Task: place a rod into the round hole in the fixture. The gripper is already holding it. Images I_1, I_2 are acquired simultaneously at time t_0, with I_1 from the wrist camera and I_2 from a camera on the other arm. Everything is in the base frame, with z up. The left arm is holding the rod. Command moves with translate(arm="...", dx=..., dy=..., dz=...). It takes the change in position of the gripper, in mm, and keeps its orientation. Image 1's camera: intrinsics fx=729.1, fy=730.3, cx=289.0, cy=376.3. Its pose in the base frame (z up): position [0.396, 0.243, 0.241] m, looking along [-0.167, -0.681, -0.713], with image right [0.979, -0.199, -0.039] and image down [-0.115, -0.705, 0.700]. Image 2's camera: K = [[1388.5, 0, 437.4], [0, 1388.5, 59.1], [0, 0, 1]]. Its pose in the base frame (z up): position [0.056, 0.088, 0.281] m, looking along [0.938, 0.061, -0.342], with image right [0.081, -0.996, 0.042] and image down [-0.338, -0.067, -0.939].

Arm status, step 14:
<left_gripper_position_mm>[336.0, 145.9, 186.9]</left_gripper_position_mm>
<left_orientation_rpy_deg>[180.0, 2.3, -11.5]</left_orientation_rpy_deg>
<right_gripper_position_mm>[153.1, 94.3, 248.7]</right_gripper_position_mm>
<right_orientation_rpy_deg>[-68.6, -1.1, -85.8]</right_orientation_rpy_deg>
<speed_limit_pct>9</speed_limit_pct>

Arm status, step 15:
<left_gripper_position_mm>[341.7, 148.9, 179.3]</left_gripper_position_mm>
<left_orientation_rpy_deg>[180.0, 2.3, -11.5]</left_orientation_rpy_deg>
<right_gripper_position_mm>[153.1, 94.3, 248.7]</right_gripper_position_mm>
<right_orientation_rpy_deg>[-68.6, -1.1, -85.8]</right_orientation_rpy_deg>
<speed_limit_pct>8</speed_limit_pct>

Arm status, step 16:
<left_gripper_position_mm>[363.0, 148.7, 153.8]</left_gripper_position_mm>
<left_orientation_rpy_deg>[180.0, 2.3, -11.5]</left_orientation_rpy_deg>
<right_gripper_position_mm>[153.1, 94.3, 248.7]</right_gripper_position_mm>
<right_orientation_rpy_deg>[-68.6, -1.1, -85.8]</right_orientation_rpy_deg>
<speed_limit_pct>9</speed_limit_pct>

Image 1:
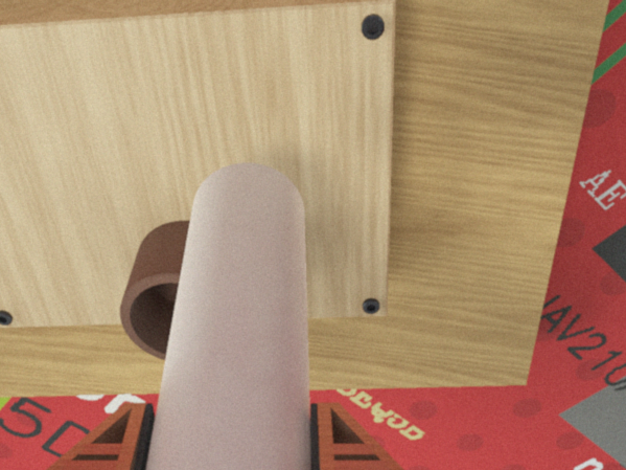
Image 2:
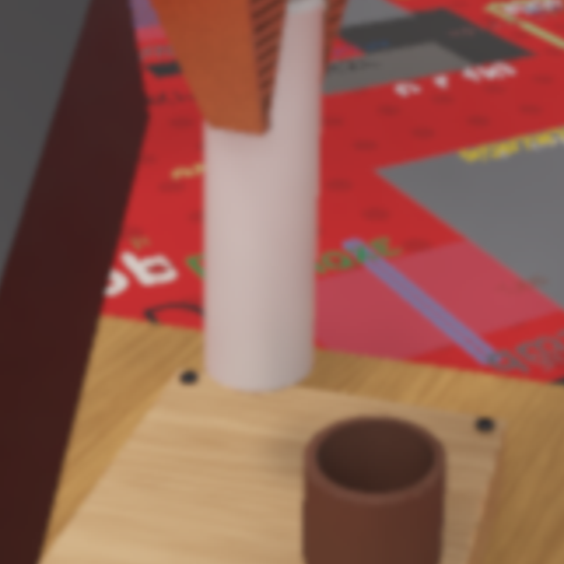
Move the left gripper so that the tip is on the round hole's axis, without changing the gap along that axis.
translate(arm="left", dx=-29.6, dy=-33.8, dz=0.0)
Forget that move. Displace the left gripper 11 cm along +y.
translate(arm="left", dx=0.0, dy=110.0, dz=0.0)
